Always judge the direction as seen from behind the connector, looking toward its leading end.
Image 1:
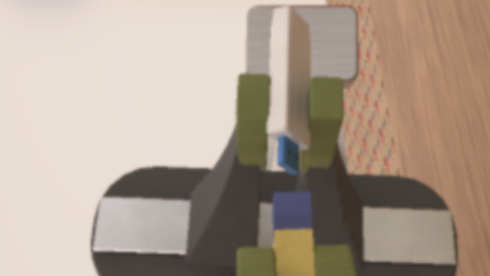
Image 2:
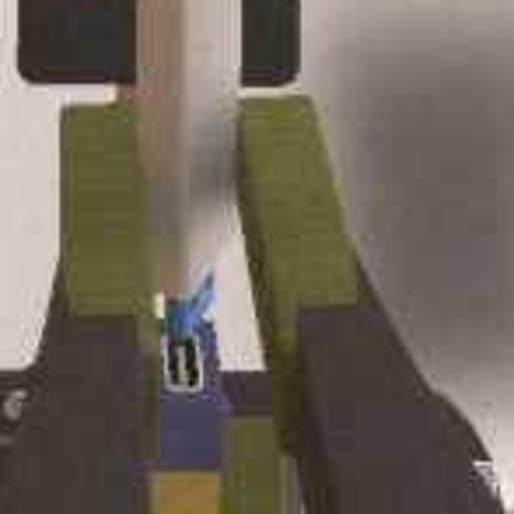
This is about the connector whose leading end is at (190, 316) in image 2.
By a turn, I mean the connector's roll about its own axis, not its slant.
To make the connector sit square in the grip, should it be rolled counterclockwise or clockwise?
Counterclockwise
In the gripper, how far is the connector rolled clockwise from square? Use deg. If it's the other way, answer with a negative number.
+30
